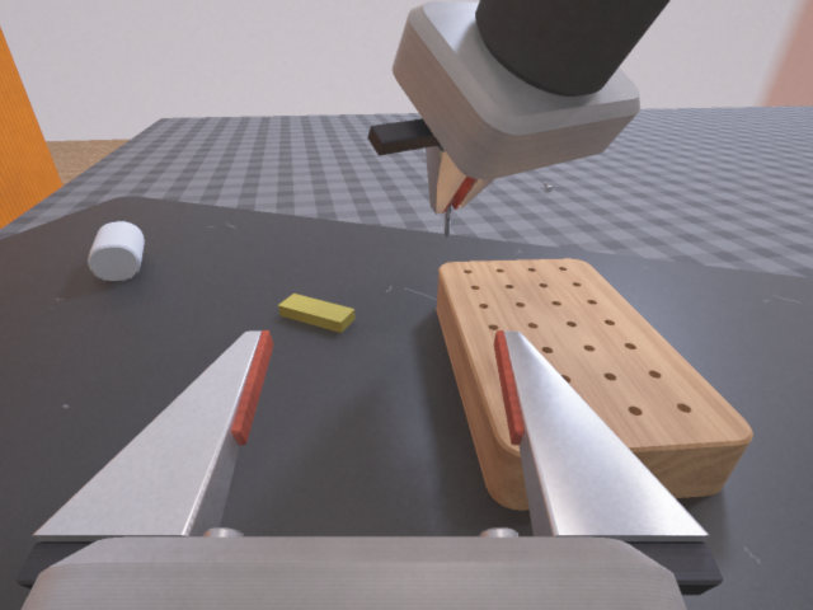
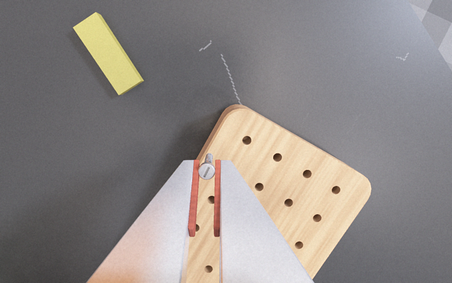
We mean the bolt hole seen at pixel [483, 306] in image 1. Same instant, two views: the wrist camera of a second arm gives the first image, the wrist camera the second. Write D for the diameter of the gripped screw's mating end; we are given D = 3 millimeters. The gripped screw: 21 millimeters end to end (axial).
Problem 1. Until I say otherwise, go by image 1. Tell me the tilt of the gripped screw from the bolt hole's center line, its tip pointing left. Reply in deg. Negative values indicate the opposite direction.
-1.2
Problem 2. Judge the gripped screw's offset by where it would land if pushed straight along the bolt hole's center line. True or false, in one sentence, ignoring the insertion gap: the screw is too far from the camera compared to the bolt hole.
True, it is too far from the camera.
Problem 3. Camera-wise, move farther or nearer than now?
Nearer
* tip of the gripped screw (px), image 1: (446, 236)
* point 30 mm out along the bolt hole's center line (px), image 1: (491, 246)
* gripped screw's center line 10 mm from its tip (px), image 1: (447, 217)
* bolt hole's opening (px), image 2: (211, 199)
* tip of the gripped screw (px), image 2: (209, 156)
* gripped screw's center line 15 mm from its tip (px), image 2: (207, 166)
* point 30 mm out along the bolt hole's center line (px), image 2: (211, 229)
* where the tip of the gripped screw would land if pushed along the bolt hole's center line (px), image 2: (210, 143)
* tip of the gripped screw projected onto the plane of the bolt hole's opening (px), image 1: (443, 281)
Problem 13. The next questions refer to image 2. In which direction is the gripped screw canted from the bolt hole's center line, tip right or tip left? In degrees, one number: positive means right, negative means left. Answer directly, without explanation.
1.6
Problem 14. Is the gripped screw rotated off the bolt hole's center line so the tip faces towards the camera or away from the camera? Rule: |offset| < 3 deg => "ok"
ok
